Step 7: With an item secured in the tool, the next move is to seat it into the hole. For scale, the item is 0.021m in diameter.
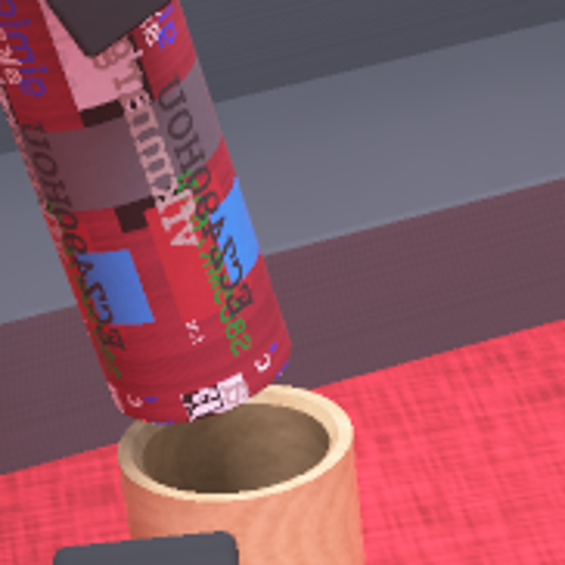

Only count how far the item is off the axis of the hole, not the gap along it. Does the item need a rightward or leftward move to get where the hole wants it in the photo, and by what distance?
Rightward, 2.7 mm
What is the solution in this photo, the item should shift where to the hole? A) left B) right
B
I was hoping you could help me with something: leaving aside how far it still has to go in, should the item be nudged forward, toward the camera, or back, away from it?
back
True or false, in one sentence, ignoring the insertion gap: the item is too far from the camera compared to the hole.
False, it is not too far from the camera.
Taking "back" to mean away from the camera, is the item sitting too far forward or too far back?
too far forward
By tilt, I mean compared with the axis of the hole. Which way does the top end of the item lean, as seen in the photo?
Left
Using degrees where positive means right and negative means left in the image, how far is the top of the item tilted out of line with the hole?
-11°
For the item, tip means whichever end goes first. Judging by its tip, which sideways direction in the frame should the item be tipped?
Left
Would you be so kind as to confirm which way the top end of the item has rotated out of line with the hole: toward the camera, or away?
Toward
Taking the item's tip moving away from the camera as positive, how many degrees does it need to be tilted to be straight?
-2°
